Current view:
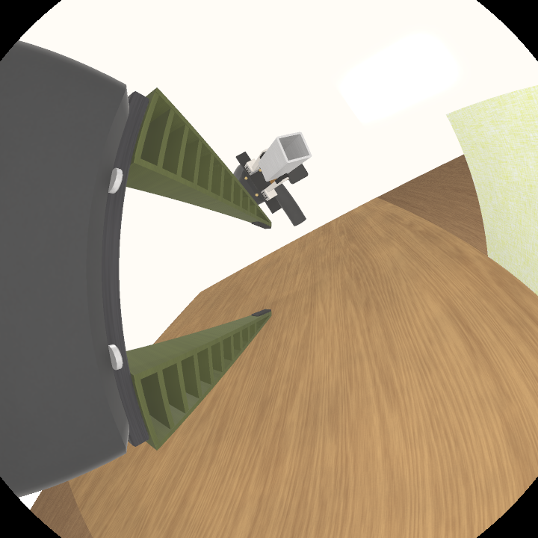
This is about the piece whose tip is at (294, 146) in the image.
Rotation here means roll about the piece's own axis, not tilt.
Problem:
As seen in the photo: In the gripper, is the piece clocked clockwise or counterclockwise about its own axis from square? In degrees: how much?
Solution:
clockwise, 11°
